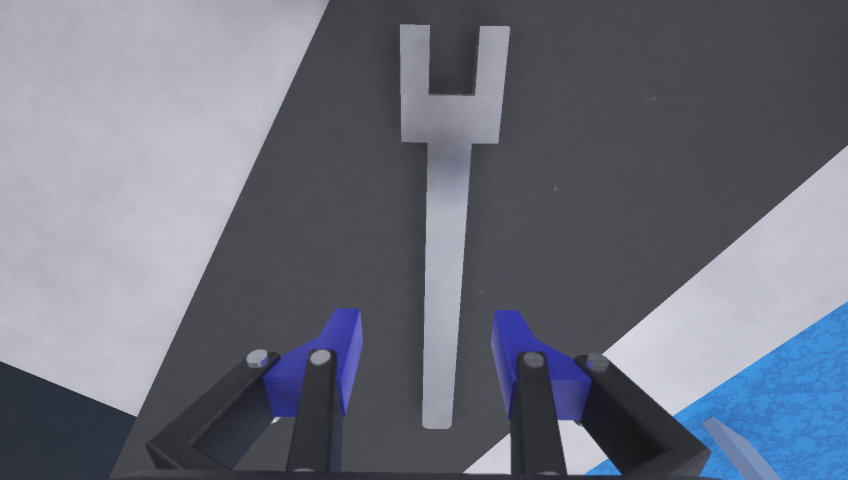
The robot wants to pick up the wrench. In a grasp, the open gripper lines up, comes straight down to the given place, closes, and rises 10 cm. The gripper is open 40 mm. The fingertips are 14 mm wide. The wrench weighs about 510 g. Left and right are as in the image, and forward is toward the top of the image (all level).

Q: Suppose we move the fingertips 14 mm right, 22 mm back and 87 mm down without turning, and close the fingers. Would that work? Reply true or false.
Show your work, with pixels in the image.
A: Open fingertips: (416, 255) and (488, 256)
Their height above the table: 4 mm
Way in: clear.
The fingers overlap it by 8 mm from their tips.
Width at the pads: 19 mm
Once gripped, the pads press on it head-on.
Weight: about 510 g
Center of mass: (443, 258), 1 mm horizontally from the middle of where it's gripped
The pads can hold that.
Answer: true
